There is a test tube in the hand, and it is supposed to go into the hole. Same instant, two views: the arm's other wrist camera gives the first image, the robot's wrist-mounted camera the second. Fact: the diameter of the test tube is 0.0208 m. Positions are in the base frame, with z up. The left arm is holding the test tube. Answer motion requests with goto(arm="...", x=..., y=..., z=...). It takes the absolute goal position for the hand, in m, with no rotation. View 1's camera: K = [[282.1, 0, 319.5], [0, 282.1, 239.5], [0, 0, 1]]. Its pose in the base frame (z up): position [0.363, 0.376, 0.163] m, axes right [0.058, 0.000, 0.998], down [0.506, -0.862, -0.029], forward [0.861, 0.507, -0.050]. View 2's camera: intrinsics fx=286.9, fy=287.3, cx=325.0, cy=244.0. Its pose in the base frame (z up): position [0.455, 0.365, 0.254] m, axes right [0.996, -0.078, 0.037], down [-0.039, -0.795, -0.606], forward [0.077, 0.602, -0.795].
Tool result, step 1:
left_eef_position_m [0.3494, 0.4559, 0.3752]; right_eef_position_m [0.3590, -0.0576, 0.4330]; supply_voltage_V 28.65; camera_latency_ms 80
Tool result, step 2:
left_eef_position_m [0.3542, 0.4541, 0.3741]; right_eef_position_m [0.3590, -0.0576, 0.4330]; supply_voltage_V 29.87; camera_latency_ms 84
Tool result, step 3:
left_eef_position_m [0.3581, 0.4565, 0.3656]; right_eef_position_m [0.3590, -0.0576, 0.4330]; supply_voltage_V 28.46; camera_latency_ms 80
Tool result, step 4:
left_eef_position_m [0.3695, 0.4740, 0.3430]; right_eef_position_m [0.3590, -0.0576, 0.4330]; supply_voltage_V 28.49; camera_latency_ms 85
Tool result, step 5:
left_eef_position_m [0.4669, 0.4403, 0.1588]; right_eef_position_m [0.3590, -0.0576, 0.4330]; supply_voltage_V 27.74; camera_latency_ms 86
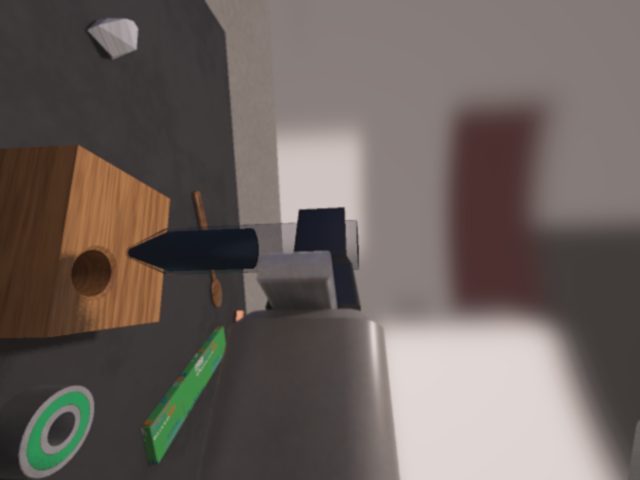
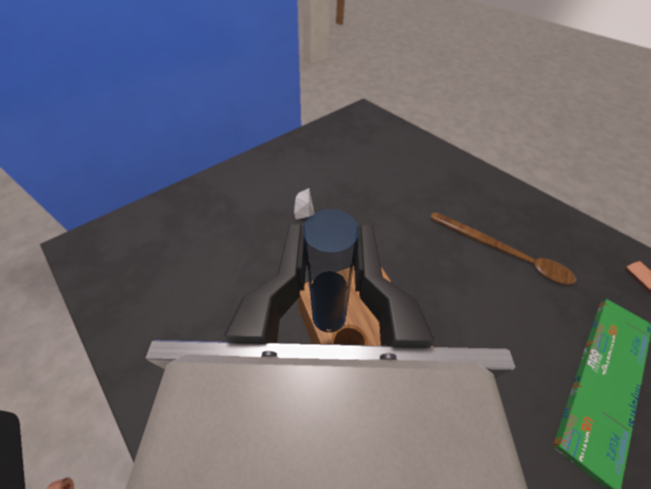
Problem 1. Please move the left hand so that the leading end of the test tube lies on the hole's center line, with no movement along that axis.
goto(arm="left", x=0.4834, y=0.4385, z=0.1588)
